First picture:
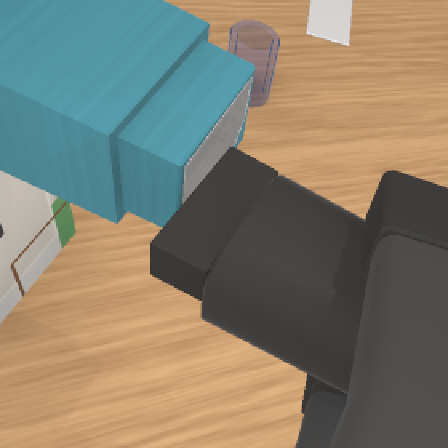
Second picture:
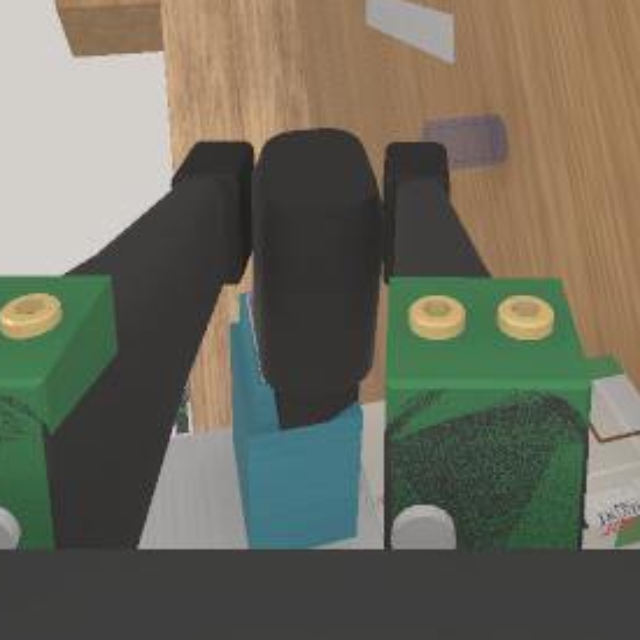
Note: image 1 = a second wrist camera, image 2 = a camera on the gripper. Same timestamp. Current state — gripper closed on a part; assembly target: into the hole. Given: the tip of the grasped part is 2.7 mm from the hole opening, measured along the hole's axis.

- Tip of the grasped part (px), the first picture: (190, 218)
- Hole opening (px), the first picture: (216, 150)
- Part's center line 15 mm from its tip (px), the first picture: (273, 262)
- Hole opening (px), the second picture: (293, 329)
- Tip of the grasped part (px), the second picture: (310, 372)
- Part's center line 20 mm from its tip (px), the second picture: (313, 293)
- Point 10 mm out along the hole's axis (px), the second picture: (293, 290)
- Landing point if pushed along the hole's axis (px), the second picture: (310, 383)
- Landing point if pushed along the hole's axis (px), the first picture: (174, 211)
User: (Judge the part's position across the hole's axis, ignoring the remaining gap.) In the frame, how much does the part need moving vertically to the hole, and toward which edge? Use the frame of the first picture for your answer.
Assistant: 12.2 mm, toward the top edge
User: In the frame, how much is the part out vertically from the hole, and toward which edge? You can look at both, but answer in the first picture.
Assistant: 12.2 mm, toward the bottom edge
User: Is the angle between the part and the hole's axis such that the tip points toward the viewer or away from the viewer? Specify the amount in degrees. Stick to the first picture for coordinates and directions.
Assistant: Away, 2°
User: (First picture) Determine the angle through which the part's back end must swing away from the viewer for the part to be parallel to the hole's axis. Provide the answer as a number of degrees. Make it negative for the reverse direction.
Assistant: 2
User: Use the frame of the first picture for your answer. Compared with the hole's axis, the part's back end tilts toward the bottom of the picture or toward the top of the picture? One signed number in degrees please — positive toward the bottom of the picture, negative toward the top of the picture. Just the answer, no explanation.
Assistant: 3
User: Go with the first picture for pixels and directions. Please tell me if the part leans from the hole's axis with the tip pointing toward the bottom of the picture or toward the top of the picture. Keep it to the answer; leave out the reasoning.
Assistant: Up
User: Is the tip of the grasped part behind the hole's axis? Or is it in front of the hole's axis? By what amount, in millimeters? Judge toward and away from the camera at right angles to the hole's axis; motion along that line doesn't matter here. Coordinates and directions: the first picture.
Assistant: In front, 7.9 mm
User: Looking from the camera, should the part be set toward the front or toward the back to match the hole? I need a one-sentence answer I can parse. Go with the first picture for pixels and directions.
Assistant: It should be set toward the back.
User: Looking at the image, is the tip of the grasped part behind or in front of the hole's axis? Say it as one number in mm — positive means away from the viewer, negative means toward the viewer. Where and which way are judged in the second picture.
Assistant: -14.1
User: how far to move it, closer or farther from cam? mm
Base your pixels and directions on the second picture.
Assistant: farther, 14.1 mm
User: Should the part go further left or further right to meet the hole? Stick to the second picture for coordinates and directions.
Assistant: left
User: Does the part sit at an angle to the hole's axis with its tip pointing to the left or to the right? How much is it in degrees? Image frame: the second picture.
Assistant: Left, 1°
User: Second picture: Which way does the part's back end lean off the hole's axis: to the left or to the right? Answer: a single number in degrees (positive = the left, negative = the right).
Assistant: -1
